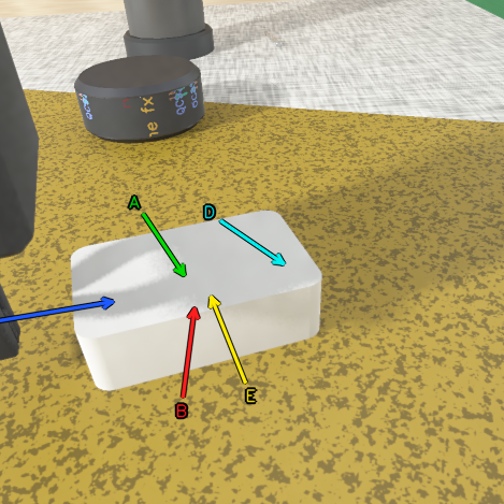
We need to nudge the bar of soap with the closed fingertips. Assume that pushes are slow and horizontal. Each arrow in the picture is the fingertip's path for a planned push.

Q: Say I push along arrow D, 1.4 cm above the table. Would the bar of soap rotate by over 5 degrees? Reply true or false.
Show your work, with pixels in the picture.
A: The push goes from (221, 221) to (283, 263).
In the picture, it goes mostly right.
The center of mass is at (195, 291). Projected to the push's height, it's at (194, 287).
The push's line passes above the center of mass.
Pushing right, above the center of mass, turns it clockwise.
Answer: true
